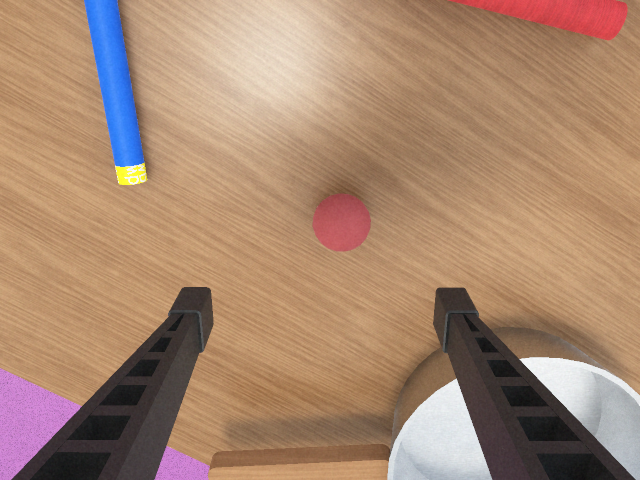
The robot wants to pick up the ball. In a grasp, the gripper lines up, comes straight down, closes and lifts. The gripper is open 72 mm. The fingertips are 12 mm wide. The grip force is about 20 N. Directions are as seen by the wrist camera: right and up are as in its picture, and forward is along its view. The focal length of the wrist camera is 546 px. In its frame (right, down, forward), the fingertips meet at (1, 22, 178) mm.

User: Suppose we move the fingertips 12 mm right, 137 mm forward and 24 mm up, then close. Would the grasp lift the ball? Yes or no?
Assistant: Yes

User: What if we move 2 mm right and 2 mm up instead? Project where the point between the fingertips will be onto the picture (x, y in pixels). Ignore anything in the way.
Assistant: (329, 301)

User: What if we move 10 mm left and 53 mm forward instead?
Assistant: (299, 291)
